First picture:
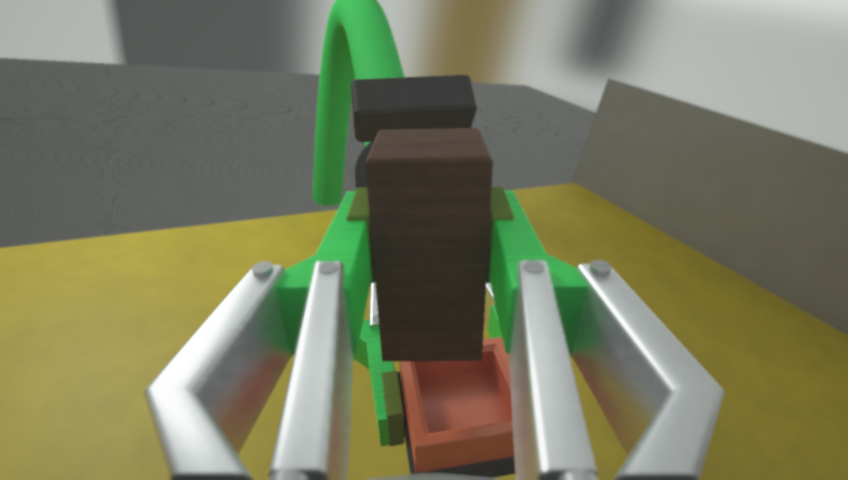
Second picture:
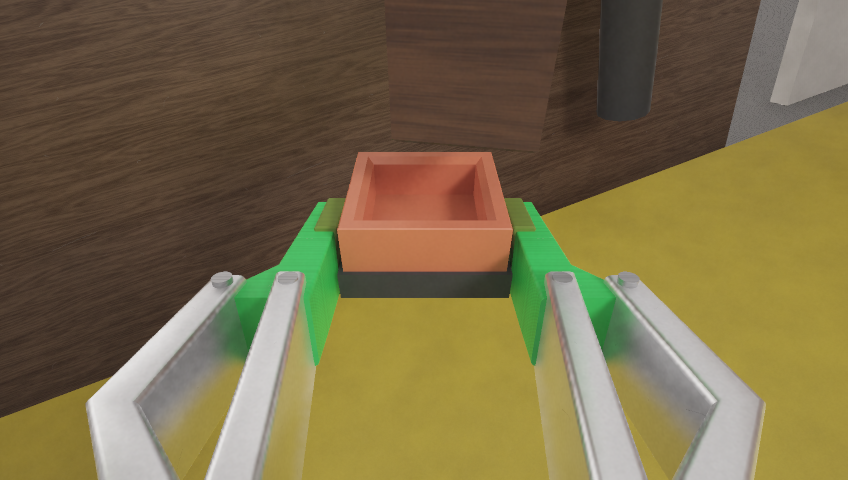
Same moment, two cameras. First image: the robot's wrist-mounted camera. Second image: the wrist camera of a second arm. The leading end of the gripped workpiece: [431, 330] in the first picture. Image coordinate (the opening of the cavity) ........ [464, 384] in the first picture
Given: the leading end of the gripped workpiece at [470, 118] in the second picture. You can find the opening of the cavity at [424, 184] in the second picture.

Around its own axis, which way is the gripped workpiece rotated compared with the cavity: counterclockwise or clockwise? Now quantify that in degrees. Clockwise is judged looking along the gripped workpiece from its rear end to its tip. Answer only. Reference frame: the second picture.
10 degrees clockwise
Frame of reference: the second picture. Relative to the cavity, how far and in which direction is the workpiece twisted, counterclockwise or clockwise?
It's twisted 10° clockwise.
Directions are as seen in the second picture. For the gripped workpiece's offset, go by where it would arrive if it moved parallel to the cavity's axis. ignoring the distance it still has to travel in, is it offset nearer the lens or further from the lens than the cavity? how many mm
nearer the lens, 6.2 mm
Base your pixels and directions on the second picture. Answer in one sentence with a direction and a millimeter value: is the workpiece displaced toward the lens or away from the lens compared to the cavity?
It is displaced 6.2 mm toward the lens.
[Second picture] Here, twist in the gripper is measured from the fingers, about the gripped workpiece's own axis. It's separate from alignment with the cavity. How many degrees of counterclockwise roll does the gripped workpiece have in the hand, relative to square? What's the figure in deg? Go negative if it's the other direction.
0
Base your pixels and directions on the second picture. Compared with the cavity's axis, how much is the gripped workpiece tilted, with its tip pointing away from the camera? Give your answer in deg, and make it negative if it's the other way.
+3
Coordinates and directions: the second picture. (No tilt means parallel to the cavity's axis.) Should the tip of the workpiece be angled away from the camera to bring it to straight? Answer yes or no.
no
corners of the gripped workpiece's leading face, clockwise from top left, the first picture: [392, 305], [470, 305], [478, 360], [385, 361]
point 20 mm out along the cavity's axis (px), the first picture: [466, 347]
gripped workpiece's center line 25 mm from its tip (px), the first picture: [430, 274]
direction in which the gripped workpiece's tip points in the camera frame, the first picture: [0.02, 0.88, 0.47]
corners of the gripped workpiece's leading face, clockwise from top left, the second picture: [421, 90], [531, 98], [533, 153], [396, 141]
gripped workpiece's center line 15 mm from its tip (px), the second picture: [474, 59]
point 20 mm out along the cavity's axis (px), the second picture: [424, 122]
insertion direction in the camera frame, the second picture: [0.00, 0.80, 0.60]
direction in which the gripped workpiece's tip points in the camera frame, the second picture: [0.00, 0.76, 0.64]
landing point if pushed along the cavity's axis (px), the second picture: [465, 196]
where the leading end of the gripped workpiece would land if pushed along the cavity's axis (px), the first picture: [431, 375]
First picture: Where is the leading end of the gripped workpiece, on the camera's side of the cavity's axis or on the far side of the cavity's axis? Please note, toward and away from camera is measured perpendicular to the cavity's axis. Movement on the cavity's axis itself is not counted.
far side
